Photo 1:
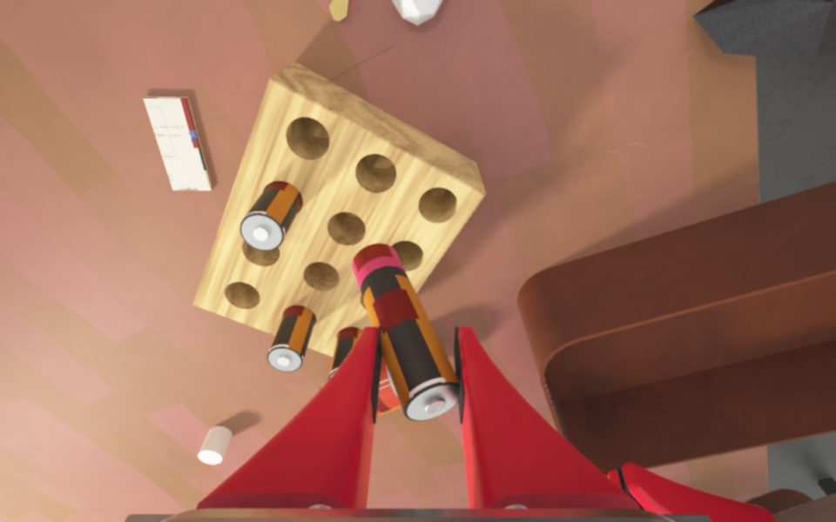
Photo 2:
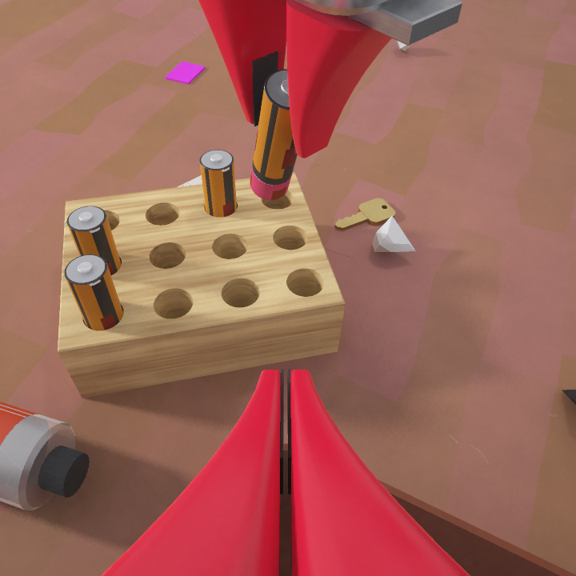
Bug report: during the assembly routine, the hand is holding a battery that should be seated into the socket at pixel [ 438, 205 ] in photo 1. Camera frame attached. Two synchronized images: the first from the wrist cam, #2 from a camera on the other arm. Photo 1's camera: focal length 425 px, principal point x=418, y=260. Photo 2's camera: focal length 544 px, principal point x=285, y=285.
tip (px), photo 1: x=374, y=261
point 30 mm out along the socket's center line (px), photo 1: x=440, y=236
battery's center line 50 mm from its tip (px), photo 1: x=416, y=361
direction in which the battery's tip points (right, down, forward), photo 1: [-0.33, -0.62, 0.71]
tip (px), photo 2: x=269, y=183
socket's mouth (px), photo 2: x=305, y=282
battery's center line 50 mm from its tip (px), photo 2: x=283, y=115
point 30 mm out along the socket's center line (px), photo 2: x=308, y=240
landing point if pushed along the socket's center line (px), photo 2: x=269, y=254
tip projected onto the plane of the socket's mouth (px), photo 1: x=383, y=207
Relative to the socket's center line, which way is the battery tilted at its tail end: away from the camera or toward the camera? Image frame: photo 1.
away
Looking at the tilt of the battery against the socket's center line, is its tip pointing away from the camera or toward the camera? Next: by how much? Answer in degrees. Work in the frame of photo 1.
toward, 7.4°
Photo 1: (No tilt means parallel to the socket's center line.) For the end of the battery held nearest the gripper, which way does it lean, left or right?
right
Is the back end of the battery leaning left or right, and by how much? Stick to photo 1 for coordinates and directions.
Right, 19.9°
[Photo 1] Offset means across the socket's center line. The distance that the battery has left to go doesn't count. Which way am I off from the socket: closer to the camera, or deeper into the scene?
Deeper into the scene.
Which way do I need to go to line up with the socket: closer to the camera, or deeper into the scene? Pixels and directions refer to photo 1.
Closer to the camera.
